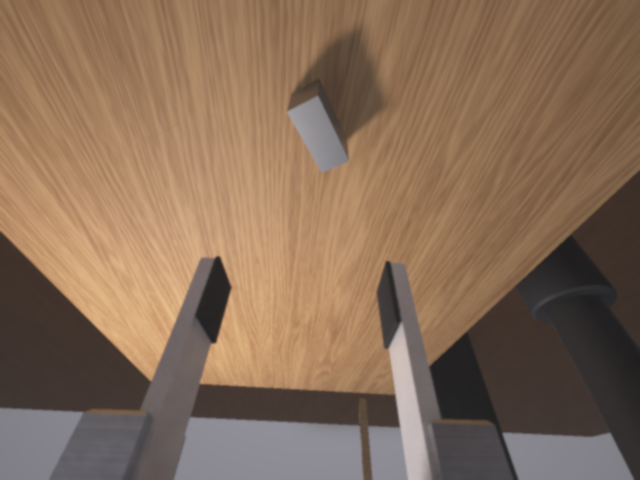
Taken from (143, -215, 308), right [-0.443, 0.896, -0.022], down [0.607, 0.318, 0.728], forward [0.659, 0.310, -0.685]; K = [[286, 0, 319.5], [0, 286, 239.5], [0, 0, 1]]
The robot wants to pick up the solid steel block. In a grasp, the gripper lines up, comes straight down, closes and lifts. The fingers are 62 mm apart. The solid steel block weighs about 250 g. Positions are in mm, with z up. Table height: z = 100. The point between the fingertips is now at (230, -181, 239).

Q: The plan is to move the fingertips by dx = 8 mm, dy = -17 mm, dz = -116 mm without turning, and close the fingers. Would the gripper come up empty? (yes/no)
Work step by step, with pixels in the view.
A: Open fingertips: (241, 133) and (331, 136)
Their height above the table: 23 mm
Way in: a finger hits the solid steel block at (333, 127).
Answer: yes
